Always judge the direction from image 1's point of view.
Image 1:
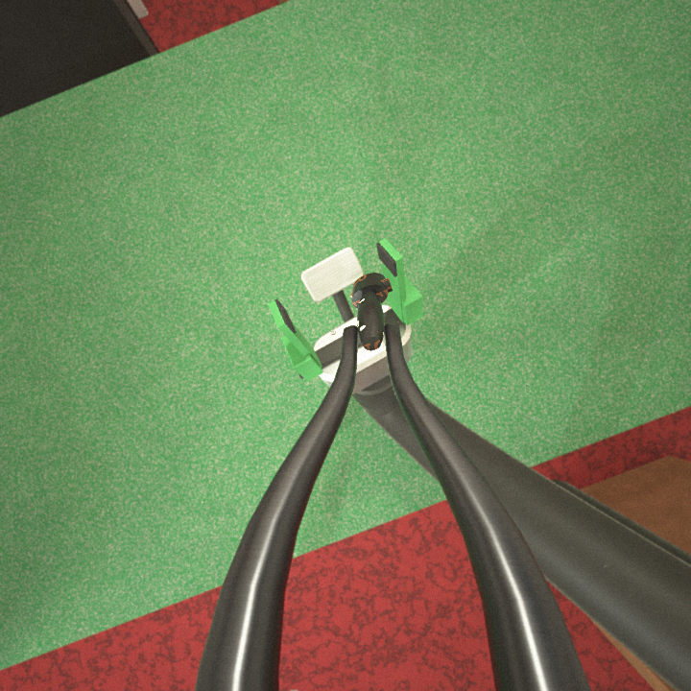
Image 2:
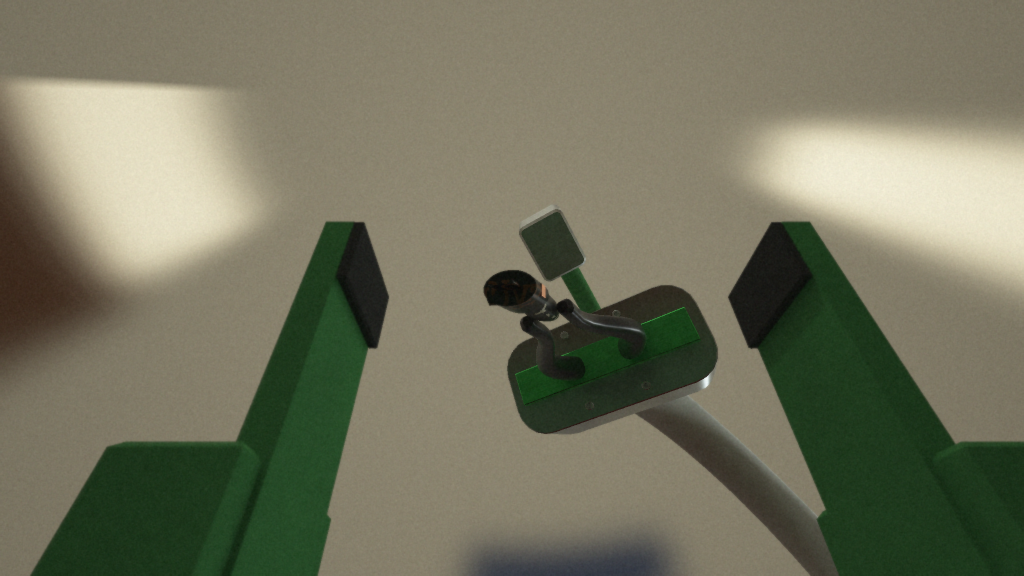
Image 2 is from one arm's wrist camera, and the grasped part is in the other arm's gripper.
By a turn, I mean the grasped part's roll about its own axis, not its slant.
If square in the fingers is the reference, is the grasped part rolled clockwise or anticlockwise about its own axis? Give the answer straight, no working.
Anticlockwise
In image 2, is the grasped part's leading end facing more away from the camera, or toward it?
Toward
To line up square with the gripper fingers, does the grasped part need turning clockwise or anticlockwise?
Clockwise
